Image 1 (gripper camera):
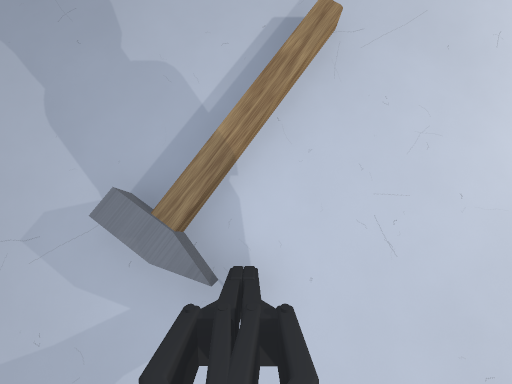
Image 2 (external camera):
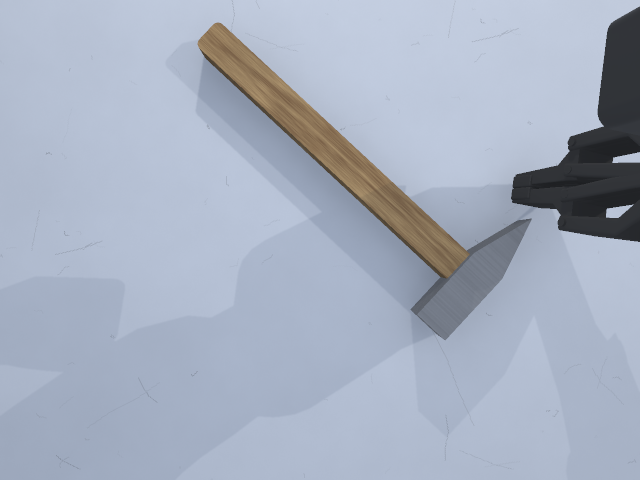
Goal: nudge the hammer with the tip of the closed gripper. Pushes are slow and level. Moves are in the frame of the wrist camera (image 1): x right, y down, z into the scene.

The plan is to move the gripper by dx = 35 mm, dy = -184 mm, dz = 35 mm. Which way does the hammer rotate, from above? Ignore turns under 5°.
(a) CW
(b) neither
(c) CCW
c
